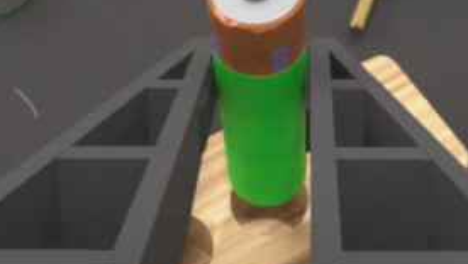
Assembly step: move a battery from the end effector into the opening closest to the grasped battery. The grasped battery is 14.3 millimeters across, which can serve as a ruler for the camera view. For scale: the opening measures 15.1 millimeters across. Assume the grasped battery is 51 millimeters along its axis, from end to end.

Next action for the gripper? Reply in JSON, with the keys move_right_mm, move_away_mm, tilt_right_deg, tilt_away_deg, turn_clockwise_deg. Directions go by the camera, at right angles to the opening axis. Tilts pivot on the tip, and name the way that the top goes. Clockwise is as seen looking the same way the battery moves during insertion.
{"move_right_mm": 0.0, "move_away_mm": 0.0, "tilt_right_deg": 0, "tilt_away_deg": 0, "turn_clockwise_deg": 0}
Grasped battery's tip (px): (267, 171)
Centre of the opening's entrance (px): (269, 199)
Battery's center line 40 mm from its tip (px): (258, 33)
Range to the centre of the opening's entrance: 17.9 cm
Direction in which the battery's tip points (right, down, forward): [0.00, 0.71, 0.71]
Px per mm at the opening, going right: 5.3
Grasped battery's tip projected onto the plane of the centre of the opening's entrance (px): (269, 199)
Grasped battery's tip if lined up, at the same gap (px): (267, 171)
